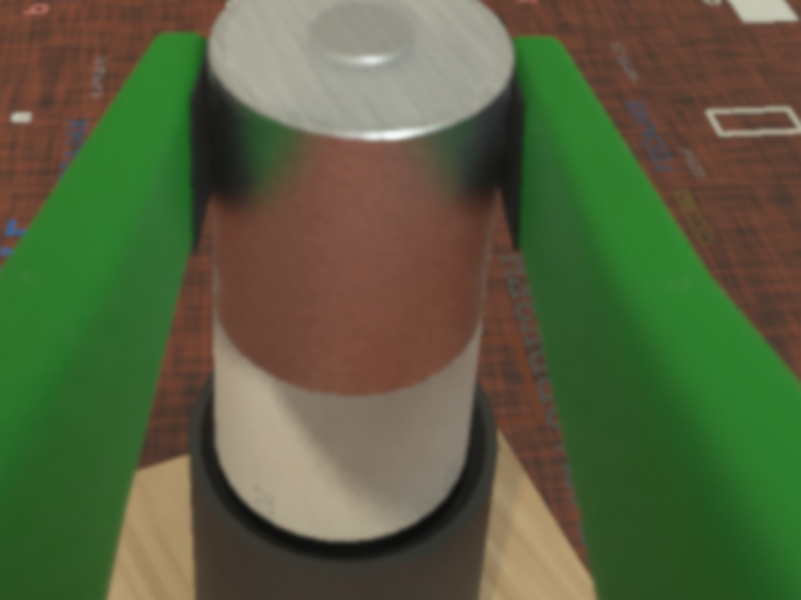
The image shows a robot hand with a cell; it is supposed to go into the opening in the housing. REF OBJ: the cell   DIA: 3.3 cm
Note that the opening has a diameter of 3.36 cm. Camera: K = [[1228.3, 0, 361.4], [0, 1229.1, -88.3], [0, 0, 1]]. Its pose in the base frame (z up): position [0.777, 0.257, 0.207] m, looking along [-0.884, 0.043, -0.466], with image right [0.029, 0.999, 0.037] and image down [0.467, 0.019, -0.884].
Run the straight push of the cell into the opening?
Yes. It's lined up and straight, so slide it straight in.
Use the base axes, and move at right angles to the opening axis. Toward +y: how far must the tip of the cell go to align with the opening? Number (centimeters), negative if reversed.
0.03
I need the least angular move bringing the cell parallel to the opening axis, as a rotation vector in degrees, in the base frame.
[0, 0, 0]
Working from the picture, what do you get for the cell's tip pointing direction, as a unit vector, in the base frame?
[0.00, -0.01, -1.00]
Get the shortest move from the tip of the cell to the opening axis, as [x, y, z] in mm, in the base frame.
[0.0, 0.3, 0.0]
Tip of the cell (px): (341, 427)
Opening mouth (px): (343, 428)
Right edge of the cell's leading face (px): (466, 433)
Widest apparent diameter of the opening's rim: 255 px
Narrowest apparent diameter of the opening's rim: 214 px
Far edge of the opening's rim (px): (347, 330)
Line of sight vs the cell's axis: 40 degrees
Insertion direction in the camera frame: [-0.04, 0.88, 0.47]
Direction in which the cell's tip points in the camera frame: [-0.04, 0.88, 0.46]
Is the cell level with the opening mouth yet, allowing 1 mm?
Yes
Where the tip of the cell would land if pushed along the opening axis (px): (341, 428)
